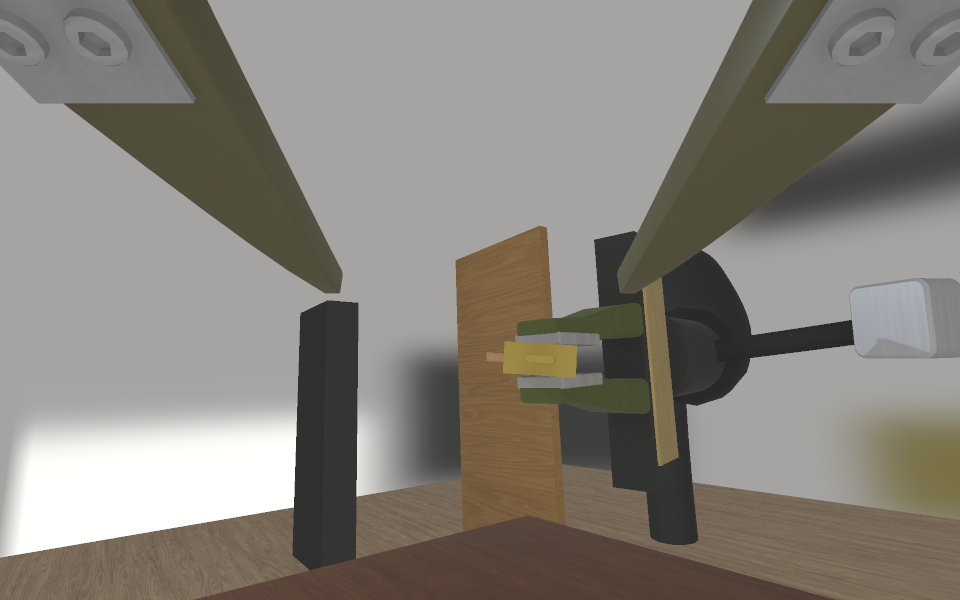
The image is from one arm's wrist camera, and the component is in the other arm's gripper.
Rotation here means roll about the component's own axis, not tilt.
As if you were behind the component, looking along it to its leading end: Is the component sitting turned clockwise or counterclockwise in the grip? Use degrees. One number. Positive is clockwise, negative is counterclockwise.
-6
